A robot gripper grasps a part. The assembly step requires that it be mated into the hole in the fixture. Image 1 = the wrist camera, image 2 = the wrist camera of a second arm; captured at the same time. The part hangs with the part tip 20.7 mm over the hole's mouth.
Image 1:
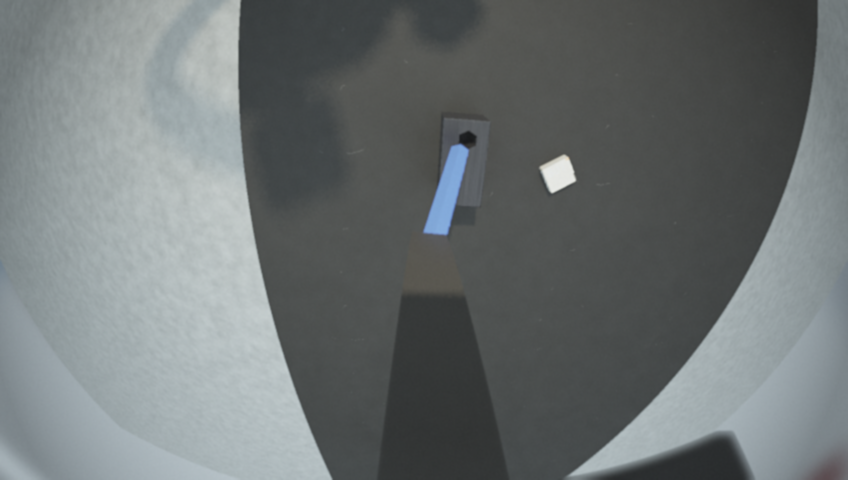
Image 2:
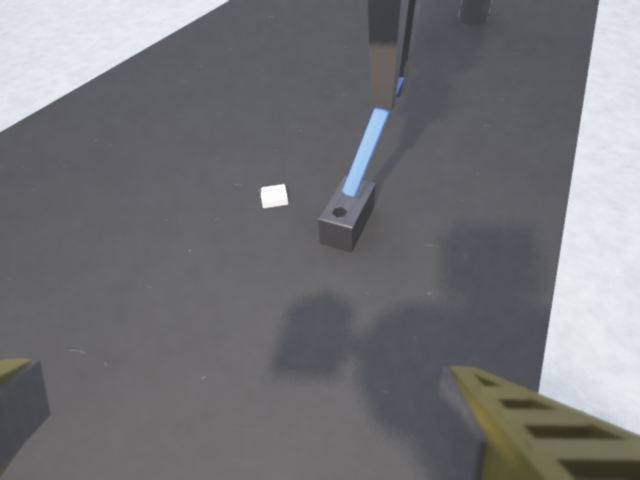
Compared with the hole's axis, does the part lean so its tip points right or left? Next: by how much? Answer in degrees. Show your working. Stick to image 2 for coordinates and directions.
Tip at x=349, y=193
50 mm back along its center line: x=372, y=133
If it were straight, that would be at x=349, y=138
The difference has a component of 24.3 px right
At about 1.41 px/mm, that's 24.3 / 1.41 = 17.2 mm
Its back end leans asin(17.2 / 50) = 20° that way, so its tip points left
So: 20° left
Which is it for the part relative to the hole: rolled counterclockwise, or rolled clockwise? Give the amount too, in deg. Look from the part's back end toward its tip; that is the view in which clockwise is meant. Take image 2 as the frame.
3° clockwise
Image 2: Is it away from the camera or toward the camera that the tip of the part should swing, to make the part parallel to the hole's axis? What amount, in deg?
16° away
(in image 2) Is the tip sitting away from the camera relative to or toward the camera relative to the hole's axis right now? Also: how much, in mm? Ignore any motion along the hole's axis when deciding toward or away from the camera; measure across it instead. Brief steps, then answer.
Image 2: tip at x=349, y=193, hole at x=339, y=212
Image 1: tip at x=459, y=151, hole at x=467, y=140
Let g be the gap along the axis, d the offset away from image 2's camera, and s the offset to the right in image 2
s ≈ 7.6 mm
In image 2 it looks 14.8 mm out along the axis: 0.73 g + 0.69 d - 0.01 s = 14.8
In image 1 it looks 3.6 mm out along the axis: 0.26 g + 0.94 d - 0.21 s = 3.6
Solving: g = 20.5 mm, d = -0.1 mm
So: 0.1 mm toward
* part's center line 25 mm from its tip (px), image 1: x=451, y=179
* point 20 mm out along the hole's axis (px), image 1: x=472, y=147
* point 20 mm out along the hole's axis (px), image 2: x=339, y=193
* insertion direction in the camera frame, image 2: [0.04, 0.66, 0.75]
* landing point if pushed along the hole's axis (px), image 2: x=348, y=212
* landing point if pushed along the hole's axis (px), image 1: x=456, y=143
